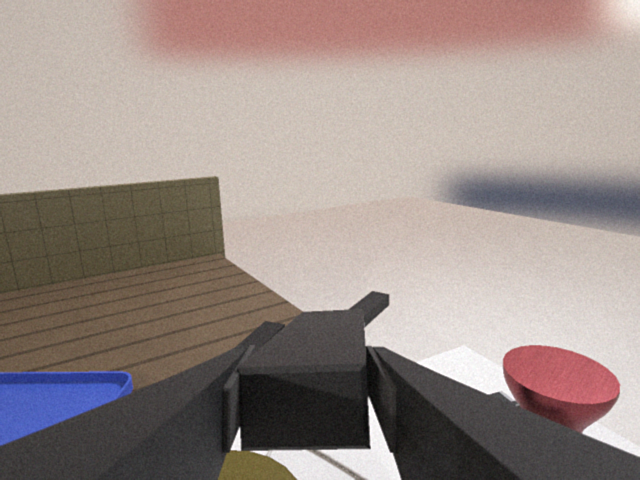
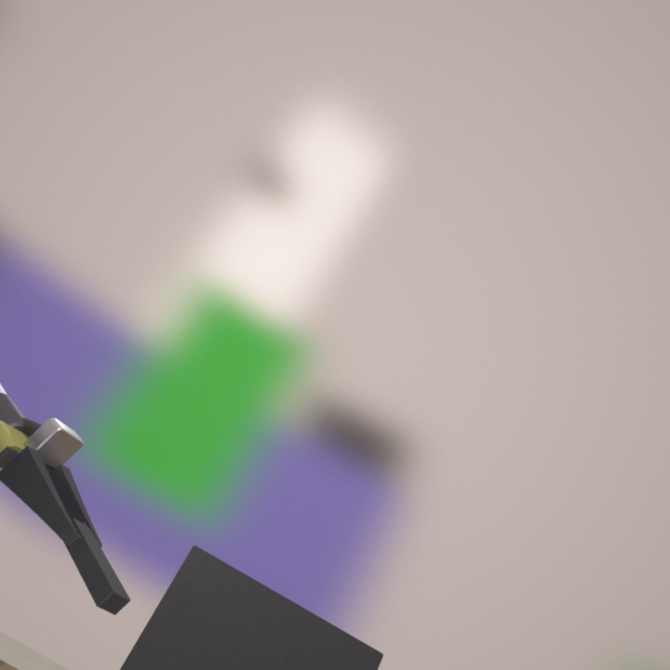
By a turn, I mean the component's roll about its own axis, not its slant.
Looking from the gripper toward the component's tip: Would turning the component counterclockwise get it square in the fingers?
No

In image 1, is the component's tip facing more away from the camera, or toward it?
Away

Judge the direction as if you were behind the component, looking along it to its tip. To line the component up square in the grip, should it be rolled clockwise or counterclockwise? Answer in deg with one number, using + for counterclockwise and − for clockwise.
-4
